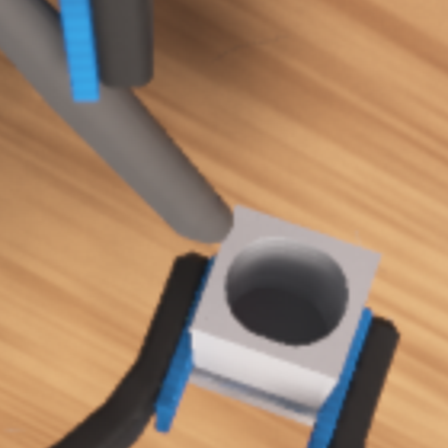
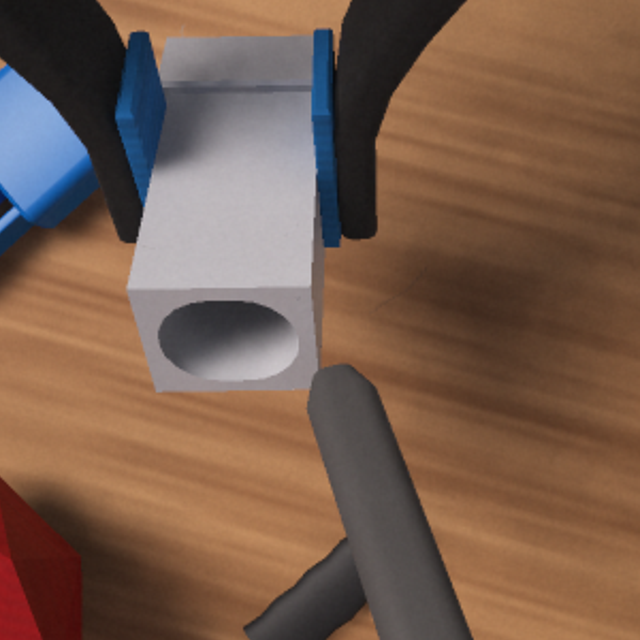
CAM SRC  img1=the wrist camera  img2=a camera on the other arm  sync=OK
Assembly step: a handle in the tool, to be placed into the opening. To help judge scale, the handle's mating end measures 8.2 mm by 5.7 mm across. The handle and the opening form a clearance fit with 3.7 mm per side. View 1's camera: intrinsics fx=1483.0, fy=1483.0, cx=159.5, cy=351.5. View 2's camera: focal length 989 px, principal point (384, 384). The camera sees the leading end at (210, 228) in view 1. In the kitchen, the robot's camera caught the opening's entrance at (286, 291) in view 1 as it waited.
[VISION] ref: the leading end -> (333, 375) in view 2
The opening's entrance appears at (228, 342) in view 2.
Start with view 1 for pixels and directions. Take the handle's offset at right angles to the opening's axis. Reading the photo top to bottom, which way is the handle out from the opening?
Toward the top
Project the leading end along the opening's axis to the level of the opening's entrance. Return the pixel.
(210, 231)
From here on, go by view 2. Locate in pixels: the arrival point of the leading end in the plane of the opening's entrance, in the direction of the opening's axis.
(333, 364)
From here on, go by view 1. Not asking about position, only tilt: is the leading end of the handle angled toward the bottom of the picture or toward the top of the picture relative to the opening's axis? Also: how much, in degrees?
down, 4°
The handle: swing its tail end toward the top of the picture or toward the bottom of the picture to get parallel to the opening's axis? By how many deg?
down, 4°
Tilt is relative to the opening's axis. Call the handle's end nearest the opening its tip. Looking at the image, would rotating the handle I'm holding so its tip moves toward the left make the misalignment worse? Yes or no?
No
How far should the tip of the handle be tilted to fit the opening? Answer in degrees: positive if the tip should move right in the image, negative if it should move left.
-15°
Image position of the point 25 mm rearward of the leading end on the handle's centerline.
(150, 163)
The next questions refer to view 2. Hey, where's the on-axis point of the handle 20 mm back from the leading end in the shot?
(382, 516)
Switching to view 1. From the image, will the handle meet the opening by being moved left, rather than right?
No
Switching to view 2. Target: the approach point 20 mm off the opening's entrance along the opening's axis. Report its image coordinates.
(211, 491)
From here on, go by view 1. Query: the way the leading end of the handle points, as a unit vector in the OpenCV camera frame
[0.29, 0.21, 0.93]
